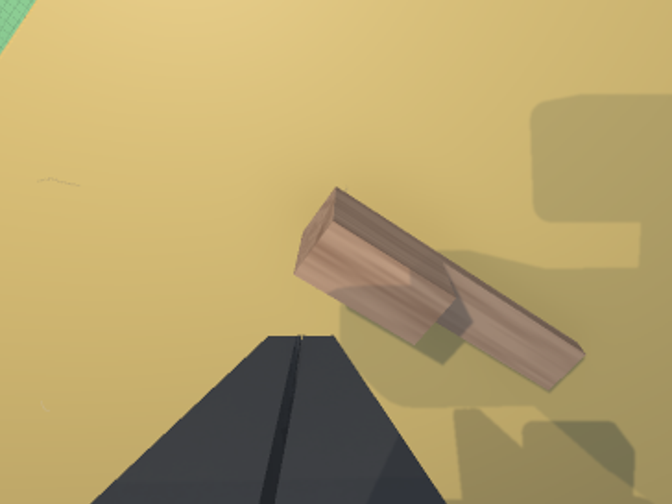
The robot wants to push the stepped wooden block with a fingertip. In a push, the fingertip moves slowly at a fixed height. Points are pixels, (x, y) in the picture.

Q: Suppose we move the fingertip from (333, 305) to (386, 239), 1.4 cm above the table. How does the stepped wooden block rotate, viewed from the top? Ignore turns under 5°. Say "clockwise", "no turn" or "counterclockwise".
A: clockwise
